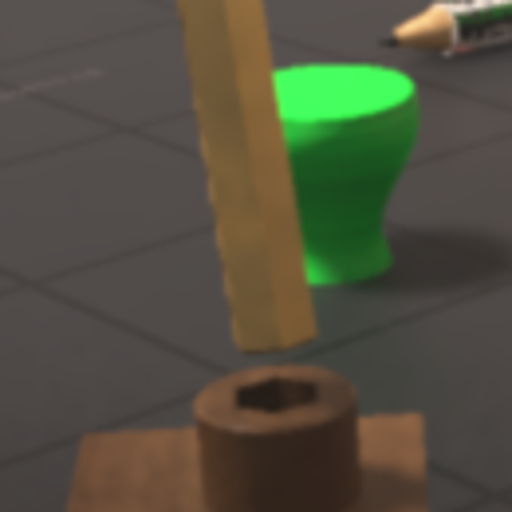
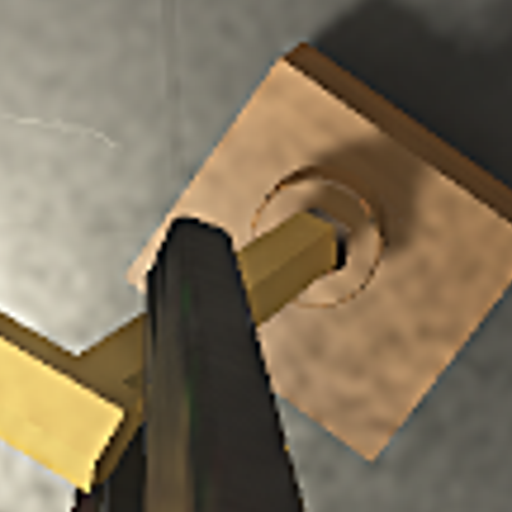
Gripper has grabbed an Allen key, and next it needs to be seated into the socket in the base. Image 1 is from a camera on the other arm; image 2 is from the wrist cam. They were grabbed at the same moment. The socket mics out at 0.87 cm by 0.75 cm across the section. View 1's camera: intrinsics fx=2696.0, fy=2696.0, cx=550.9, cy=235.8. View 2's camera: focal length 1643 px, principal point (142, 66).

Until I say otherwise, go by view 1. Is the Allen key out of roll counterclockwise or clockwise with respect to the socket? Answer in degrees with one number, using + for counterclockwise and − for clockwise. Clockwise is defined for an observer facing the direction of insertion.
+11

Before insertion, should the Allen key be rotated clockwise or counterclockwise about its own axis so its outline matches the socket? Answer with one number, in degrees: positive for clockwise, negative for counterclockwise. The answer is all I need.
+11

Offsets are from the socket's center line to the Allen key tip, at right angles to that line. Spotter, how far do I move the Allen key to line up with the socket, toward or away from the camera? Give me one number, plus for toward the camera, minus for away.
+1 mm

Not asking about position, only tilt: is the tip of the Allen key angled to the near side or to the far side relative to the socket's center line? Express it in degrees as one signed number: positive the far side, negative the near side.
-8

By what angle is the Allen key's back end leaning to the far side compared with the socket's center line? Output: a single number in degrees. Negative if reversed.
+8

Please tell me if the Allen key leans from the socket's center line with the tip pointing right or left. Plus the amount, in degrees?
Right, 5°

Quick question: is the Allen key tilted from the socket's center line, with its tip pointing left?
No
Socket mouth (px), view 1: (275, 395)
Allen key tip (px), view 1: (276, 343)
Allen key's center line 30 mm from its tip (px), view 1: (222, 20)
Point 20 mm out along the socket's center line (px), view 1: (259, 188)
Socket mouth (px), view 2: (314, 244)
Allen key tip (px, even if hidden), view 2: (305, 245)
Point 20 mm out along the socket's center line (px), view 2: (291, 284)
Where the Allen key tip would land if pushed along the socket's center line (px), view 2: (310, 236)
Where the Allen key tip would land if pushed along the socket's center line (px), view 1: (280, 391)
